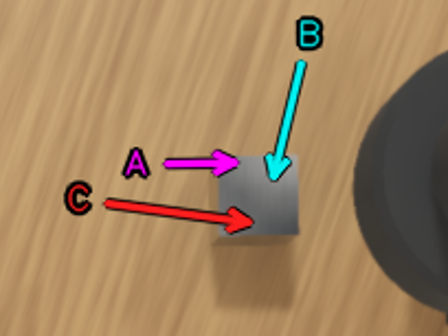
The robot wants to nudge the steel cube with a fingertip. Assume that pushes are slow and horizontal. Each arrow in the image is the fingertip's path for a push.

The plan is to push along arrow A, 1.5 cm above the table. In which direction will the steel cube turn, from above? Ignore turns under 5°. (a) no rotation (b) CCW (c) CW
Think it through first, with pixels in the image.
The push goes from [167, 163] to [233, 162].
In the image, it goes mostly right.
The center of mass is at [252, 201].
The push's line passes above the center of mass.
Pushing right, above the center of mass, turns it clockwise.
Answer: c
